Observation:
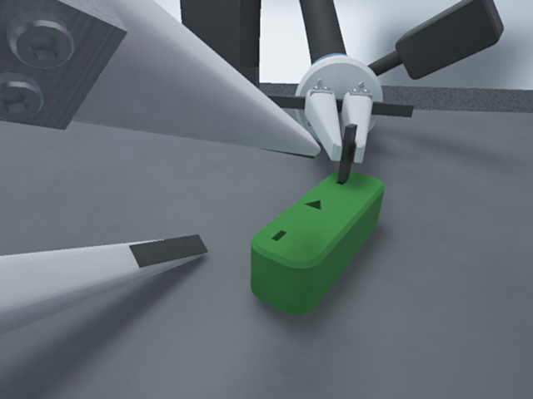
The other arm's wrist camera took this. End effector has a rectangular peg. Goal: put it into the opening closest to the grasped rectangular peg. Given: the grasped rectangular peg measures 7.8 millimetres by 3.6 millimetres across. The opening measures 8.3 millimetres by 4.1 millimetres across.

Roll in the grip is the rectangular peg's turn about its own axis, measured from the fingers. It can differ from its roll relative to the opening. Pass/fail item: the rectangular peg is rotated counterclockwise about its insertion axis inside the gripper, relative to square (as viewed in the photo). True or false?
False
